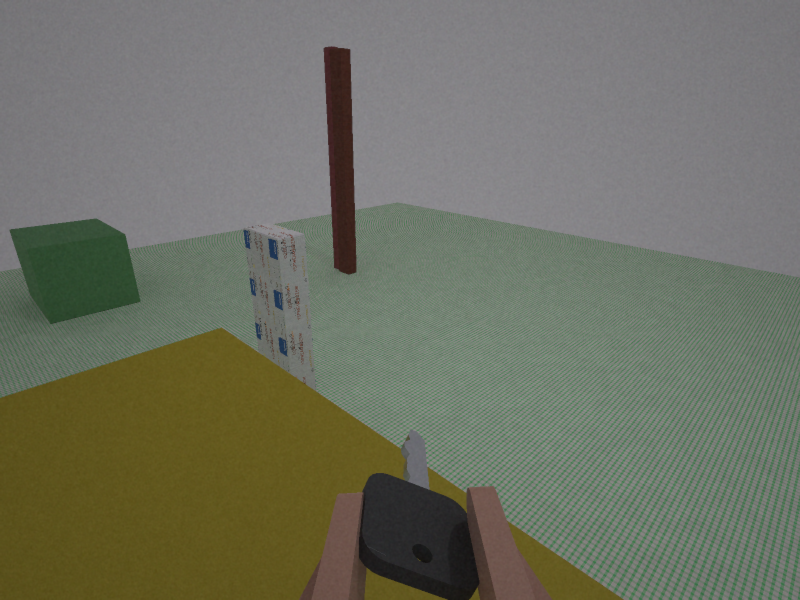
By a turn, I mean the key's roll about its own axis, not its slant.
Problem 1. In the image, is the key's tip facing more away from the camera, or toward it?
away
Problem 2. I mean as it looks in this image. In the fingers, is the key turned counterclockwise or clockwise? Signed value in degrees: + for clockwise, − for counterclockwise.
27
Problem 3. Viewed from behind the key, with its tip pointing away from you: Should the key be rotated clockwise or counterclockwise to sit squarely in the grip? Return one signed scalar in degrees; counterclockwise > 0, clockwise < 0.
27
